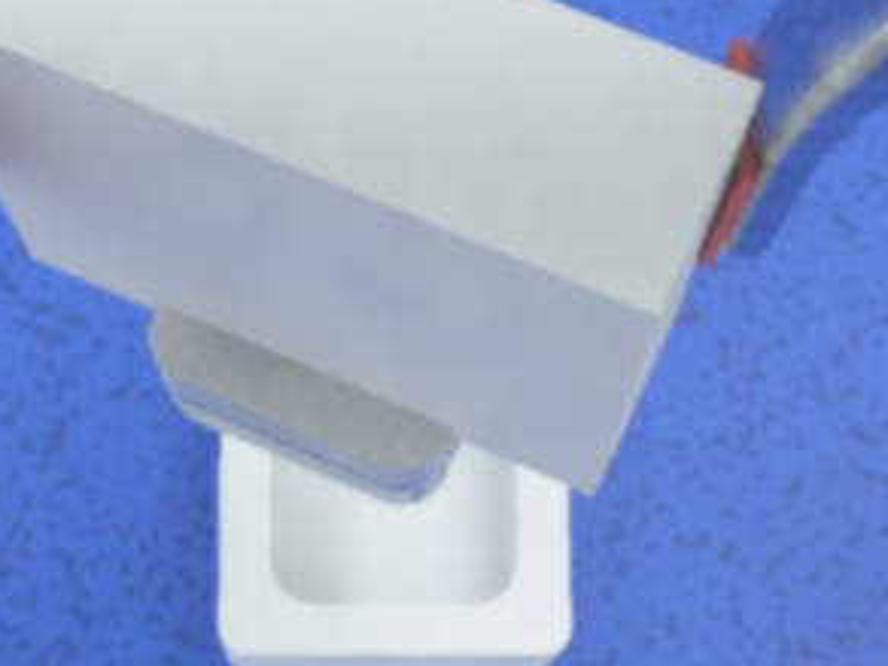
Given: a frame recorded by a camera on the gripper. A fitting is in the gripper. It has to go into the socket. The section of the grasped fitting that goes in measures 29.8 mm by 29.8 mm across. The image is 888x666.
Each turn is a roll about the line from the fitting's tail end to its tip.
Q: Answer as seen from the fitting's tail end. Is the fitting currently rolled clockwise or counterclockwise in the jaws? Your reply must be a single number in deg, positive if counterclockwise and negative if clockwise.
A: -25
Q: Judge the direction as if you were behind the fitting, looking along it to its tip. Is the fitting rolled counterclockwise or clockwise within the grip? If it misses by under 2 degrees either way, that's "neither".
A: Clockwise
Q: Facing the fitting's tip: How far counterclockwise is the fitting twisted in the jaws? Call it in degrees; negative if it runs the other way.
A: 25
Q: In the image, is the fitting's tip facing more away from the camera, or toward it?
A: Away
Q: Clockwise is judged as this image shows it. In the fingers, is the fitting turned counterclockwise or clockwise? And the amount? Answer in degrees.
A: Clockwise, 25 degrees
